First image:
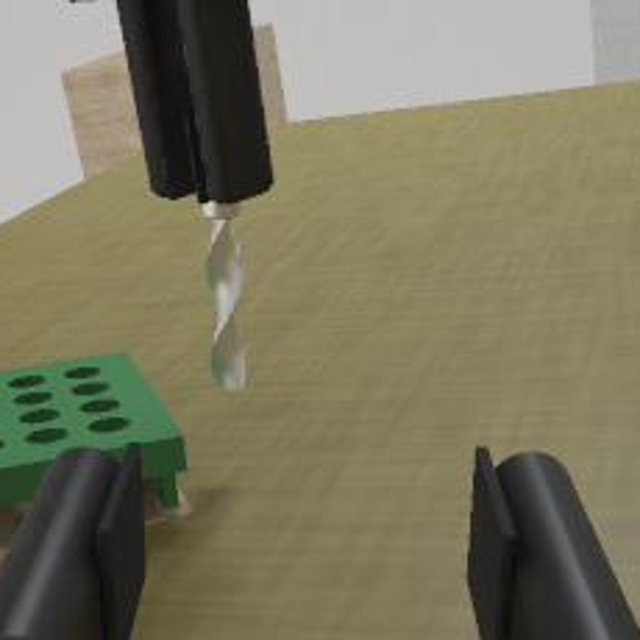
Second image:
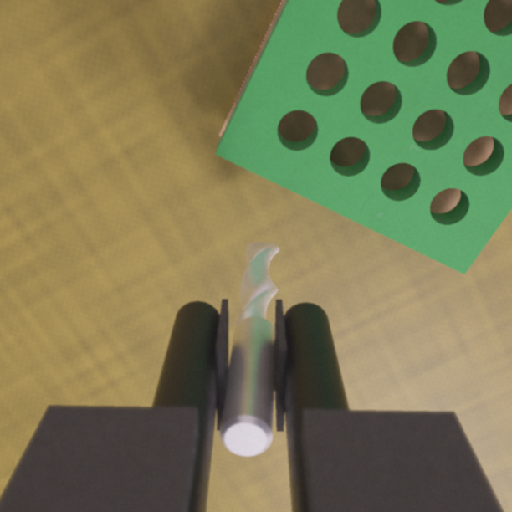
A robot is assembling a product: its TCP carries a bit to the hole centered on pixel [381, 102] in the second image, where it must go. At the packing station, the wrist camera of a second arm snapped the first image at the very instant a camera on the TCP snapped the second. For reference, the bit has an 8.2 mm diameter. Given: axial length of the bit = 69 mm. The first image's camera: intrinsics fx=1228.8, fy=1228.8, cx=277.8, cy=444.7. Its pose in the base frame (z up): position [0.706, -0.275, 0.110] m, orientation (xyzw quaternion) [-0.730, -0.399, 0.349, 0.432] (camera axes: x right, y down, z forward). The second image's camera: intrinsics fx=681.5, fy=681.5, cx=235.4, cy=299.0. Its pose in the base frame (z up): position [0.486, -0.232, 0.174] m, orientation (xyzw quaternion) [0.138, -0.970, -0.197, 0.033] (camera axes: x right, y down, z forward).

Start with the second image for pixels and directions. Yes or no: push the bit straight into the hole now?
No. Swing the bit's rear end 3° to the right, pivoting on its leading end. Move the bit 34 mm to the right and 25 mm toward the viewer. Then guide it straight in.
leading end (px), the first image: [229, 385]
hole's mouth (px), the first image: [39, 416]
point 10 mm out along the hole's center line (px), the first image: [32, 373]
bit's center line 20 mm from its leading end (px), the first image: [225, 298]
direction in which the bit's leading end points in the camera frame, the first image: [0.03, 0.93, 0.37]
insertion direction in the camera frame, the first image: [0.08, 0.93, 0.36]
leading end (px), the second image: [262, 248]
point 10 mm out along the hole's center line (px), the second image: [388, 112]
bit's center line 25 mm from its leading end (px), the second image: [258, 299]
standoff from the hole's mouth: 2 mm
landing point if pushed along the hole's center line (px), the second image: [262, 244]
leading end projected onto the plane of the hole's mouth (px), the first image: [230, 395]
